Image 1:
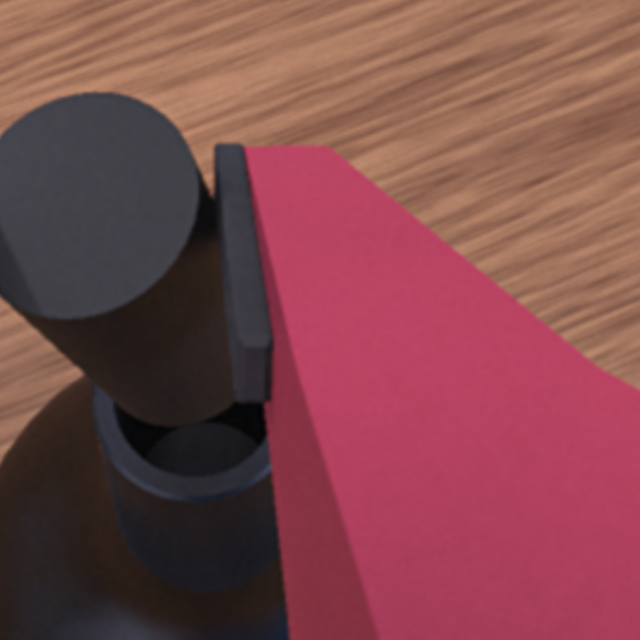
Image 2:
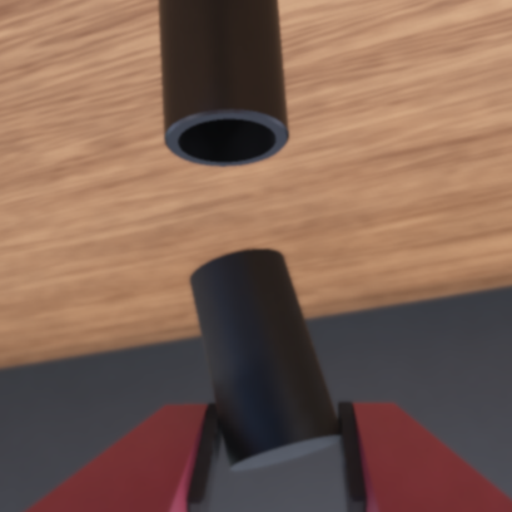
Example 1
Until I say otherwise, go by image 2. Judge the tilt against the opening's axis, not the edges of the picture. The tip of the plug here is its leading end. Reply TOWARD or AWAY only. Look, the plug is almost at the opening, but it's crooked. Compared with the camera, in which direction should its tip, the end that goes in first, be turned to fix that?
TOWARD

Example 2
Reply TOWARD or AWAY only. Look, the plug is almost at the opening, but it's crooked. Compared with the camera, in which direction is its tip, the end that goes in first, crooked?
AWAY

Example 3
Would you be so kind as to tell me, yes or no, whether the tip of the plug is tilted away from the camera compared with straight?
Yes

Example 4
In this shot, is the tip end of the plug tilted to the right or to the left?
It's tilted to the left.

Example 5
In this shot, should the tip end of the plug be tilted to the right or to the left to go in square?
It should be tilted to the right.

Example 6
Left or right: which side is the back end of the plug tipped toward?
Right

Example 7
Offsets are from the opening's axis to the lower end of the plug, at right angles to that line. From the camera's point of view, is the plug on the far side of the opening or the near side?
The near side

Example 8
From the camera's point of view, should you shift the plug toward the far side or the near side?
The far side
